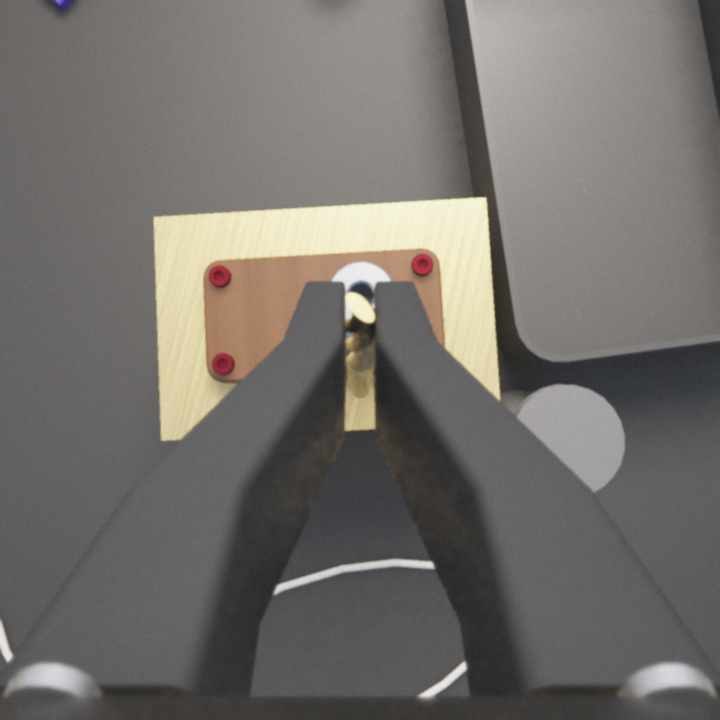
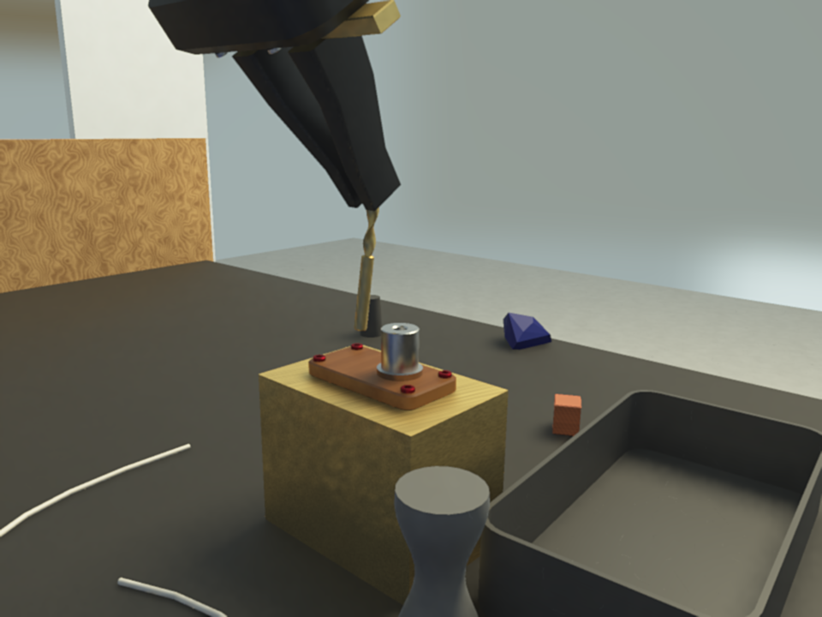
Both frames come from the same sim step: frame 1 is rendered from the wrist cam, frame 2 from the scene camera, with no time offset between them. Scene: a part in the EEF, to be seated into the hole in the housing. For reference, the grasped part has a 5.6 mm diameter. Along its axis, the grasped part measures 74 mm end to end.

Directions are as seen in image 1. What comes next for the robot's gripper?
Swing the part's tail end 7° down in the image, pivoting on its lower end. Shift the part 24.4 mm up in the image. Then guide it straight in.
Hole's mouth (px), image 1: (361, 295)
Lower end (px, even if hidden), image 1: (360, 387)
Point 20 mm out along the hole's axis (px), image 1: (359, 280)
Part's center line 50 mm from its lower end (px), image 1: (360, 343)
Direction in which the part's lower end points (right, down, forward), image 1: [0.00, 0.20, 0.98]
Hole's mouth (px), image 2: (400, 328)
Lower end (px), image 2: (360, 329)
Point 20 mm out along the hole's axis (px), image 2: (400, 286)
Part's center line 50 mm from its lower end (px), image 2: (372, 216)
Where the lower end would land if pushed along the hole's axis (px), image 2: (360, 338)
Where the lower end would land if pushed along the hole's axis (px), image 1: (360, 388)
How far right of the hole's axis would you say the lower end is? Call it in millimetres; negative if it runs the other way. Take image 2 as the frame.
-18.2
